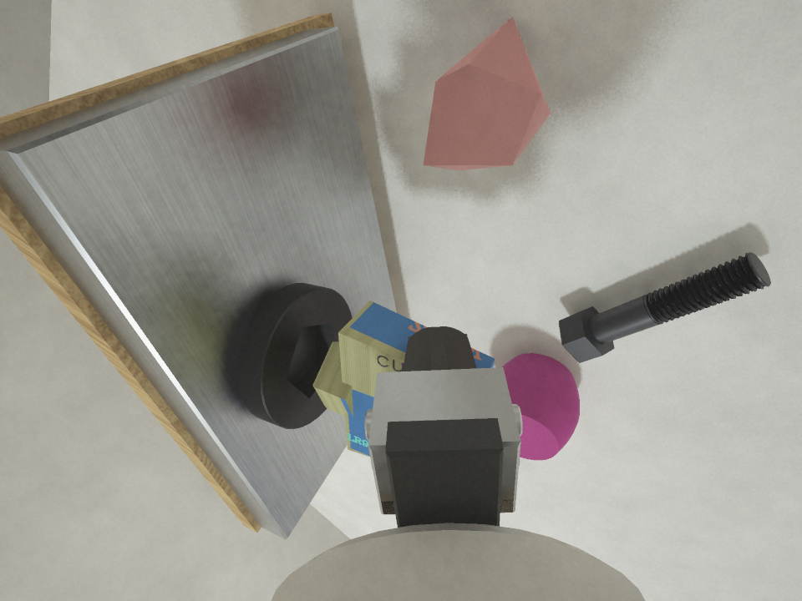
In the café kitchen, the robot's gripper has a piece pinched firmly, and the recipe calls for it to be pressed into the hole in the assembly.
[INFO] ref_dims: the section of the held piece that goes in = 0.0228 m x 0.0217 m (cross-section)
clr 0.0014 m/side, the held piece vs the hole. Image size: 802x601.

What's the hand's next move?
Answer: Swing the piece's rear end 4 deg toward the top of the picture and 6 deg to the near side, pivoting on its tip. Twist it 8 deg counterclockwise, as seen from its rear end. Shift the piece 1.8 mm toward the top of the picture and 2.8 mm to the far side. Then guide it straight in.
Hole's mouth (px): (314, 358)
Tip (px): (334, 370)
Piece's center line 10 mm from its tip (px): (363, 381)
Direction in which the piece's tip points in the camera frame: [-0.89, -0.27, 0.35]
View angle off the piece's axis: 64 deg
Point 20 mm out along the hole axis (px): (367, 373)
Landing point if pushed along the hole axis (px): (307, 362)
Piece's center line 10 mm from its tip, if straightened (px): (362, 378)
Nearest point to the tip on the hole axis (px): (341, 366)
